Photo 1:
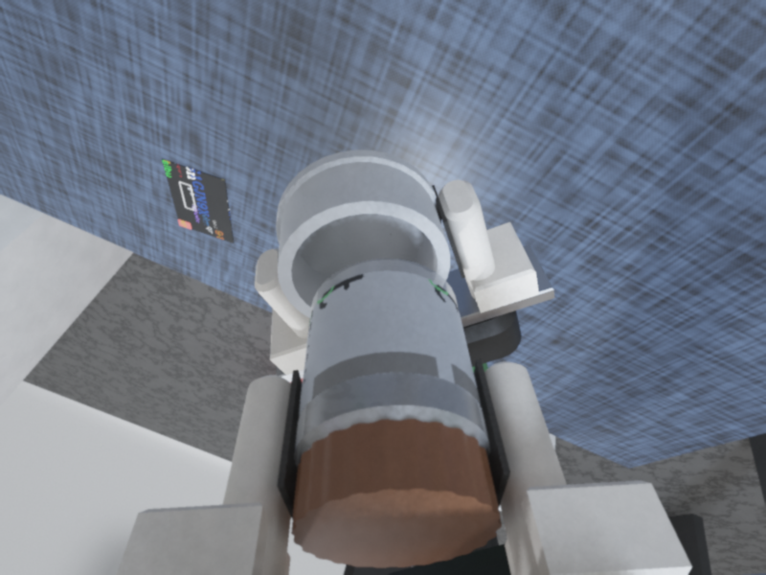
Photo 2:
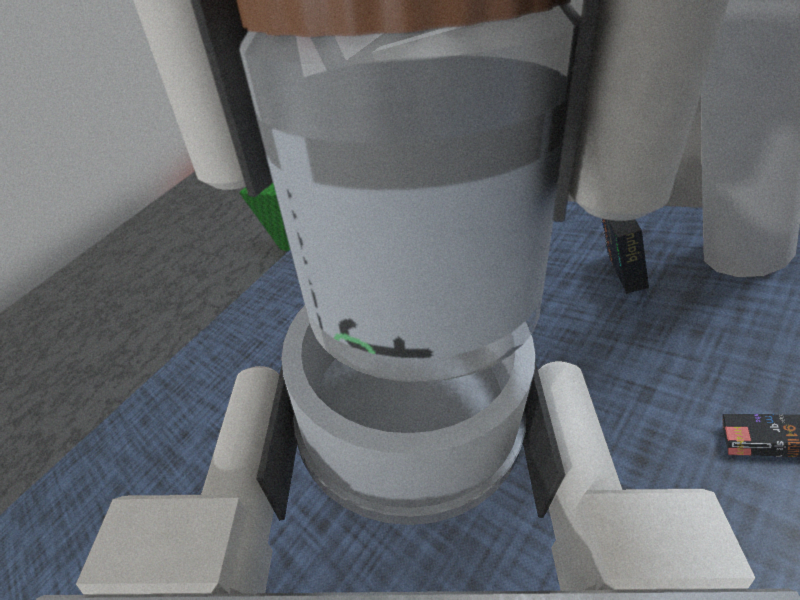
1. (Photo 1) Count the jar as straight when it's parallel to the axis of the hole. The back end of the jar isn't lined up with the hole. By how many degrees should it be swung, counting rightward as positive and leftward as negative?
+4°
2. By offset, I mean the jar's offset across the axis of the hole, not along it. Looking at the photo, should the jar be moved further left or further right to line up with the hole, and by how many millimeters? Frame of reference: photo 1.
Further left, 4 mm
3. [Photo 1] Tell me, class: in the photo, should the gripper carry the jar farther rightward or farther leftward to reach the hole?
It should carry it farther leftward.
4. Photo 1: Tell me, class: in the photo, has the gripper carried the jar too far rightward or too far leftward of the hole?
It has carried it too far rightward.
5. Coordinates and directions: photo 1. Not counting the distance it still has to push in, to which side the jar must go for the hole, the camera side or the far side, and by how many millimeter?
To the camera side, 3 mm.
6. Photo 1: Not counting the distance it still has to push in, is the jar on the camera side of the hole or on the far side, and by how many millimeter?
On the far side, 3 mm.
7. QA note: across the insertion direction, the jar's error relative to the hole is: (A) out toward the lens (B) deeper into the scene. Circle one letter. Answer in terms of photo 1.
B
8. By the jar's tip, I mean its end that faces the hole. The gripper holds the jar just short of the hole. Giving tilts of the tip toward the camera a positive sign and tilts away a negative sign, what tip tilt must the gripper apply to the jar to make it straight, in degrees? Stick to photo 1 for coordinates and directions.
+3°
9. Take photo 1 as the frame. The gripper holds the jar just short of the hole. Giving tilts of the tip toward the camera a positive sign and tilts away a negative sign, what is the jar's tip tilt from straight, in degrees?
-3°
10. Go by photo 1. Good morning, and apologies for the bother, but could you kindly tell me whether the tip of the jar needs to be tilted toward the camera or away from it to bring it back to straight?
Toward
